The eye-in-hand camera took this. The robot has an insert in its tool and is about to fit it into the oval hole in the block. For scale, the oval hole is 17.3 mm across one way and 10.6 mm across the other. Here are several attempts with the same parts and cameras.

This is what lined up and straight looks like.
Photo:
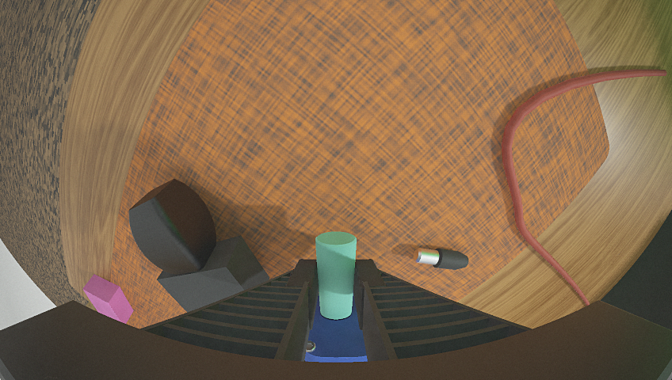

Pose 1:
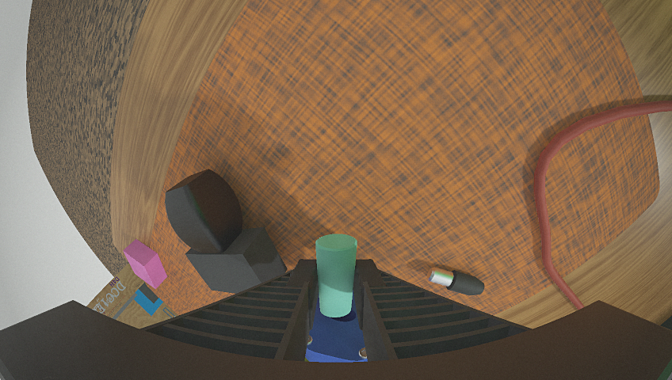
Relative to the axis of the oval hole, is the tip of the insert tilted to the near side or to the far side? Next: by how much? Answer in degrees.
far side, 2 degrees
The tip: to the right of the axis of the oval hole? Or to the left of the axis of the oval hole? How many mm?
left, 3.1 mm
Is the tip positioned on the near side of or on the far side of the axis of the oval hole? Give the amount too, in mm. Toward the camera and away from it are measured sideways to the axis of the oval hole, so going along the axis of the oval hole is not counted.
near side, 1.0 mm
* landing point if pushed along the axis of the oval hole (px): x=335, y=314
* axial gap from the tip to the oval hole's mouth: 5.0 mm

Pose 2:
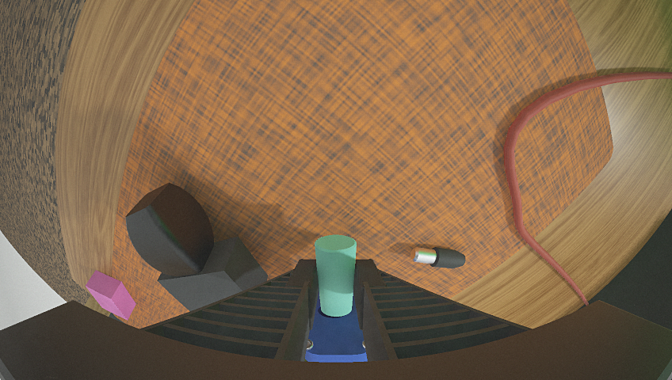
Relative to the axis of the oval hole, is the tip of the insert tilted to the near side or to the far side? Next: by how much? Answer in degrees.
0 degrees
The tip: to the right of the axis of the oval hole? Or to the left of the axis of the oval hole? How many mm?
right, 1.7 mm
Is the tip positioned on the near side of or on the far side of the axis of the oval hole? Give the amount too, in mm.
near side, 0.4 mm
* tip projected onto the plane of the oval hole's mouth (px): x=336, y=310
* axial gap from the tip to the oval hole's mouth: 1.5 mm

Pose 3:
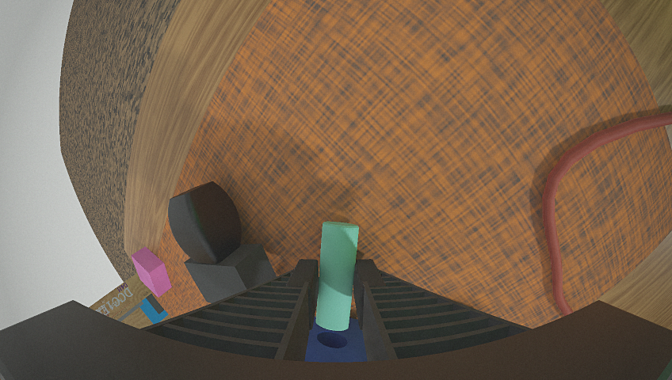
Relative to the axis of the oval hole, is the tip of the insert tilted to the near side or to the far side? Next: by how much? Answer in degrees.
near side, 21 degrees
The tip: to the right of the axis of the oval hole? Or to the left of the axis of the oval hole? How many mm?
left, 0.1 mm
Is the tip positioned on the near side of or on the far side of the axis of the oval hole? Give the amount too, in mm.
0.0 mm
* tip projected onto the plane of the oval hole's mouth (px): x=331, y=339
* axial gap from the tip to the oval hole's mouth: 13.1 mm

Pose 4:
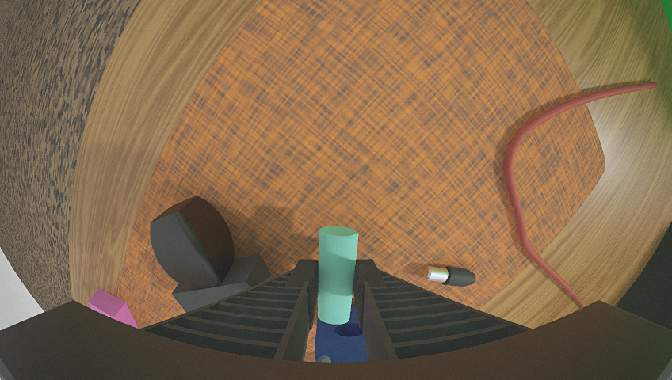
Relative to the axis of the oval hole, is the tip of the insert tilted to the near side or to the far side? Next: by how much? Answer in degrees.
near side, 3 degrees
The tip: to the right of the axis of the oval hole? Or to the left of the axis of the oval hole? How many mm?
left, 8.9 mm
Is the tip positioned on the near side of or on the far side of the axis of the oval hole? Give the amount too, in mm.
near side, 0.4 mm
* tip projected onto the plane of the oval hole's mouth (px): x=333, y=329
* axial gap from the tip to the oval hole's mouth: 10.4 mm

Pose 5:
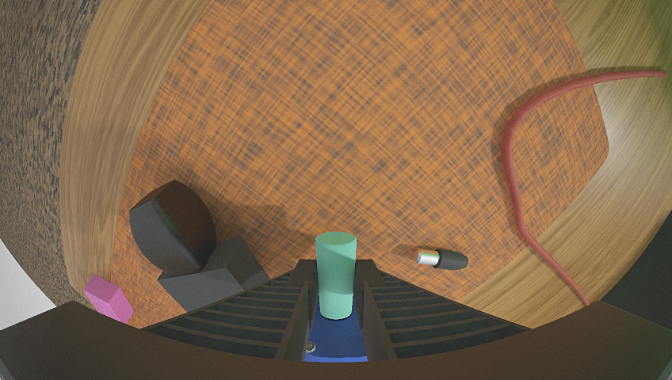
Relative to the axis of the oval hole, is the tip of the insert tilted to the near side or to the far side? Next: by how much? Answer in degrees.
0 degrees
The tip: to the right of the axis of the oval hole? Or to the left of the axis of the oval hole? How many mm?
0.0 mm
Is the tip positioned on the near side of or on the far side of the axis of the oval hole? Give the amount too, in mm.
far side, 0.1 mm
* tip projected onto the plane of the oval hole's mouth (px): x=335, y=312
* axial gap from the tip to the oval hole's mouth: 0.6 mm

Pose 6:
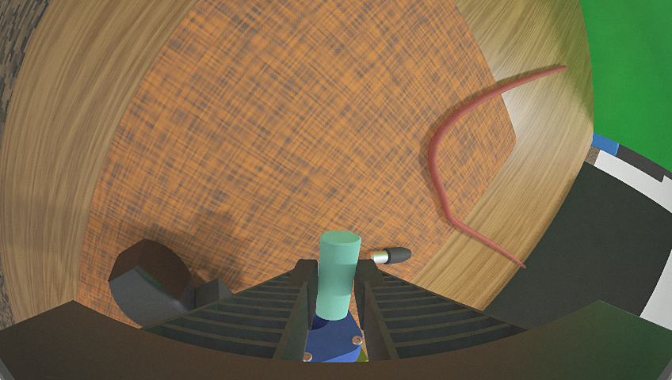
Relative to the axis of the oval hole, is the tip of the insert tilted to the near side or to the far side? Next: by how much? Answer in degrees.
near side, 1 degree
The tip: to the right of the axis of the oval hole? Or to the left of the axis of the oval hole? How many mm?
right, 9.3 mm
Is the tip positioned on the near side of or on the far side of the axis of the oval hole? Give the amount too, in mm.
near side, 7.8 mm
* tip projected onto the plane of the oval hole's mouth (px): x=331, y=332
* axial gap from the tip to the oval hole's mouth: 20.8 mm

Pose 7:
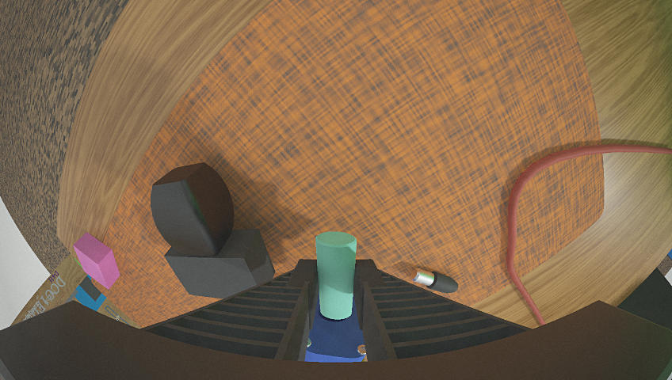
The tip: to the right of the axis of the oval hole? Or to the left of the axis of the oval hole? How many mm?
right, 1.5 mm
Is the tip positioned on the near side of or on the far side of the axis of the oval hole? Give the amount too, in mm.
near side, 4.7 mm
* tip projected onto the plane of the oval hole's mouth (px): x=332, y=321
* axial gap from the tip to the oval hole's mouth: 9.5 mm
